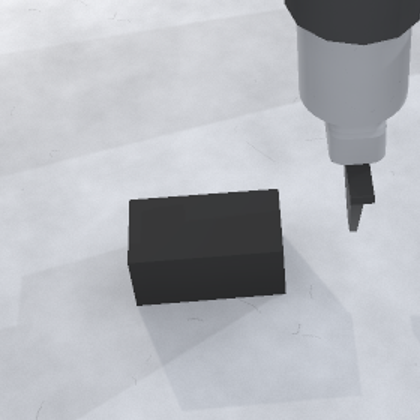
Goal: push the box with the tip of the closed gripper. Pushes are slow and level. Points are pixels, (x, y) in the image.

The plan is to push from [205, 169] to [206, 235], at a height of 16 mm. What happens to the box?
It slides along with almost no turn.
